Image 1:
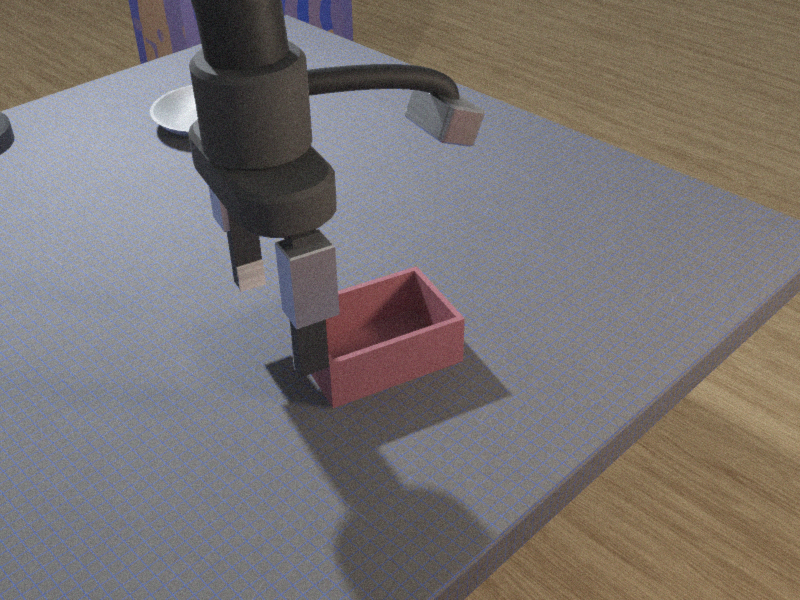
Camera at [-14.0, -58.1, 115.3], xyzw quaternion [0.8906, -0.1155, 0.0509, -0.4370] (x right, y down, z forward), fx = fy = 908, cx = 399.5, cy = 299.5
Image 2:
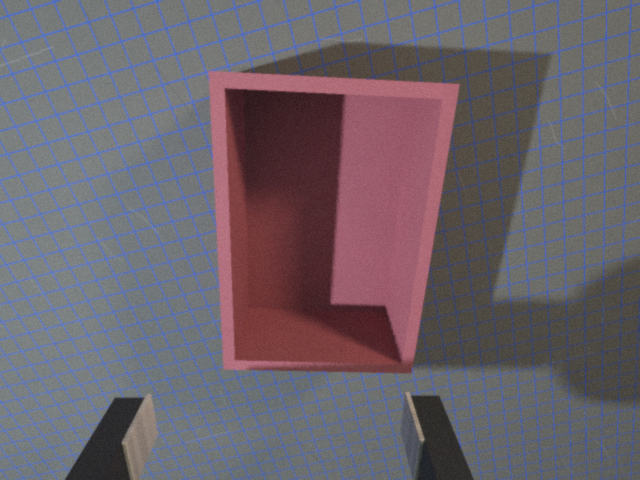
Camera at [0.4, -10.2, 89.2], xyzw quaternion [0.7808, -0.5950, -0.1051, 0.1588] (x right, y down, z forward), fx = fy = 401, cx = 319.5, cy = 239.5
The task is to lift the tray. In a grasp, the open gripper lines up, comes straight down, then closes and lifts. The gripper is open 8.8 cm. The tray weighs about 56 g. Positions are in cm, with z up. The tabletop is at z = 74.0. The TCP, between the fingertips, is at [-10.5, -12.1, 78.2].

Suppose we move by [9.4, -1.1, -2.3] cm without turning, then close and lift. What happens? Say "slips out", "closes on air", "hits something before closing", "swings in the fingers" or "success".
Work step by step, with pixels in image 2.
Open fingertips: [250, 153] and [515, 155]
Their height above the table: 1.9 cm
Way in: a finger hits the tray at [226, 133].
Answer: hits something before closing

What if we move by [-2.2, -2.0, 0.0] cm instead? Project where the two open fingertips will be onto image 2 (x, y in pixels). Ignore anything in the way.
[201, 467] and [431, 464]

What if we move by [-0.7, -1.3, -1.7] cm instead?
[199, 401] and [416, 399]

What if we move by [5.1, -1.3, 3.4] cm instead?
[185, 375] and [554, 373]

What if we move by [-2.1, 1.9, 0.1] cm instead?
[93, 448] and [335, 446]
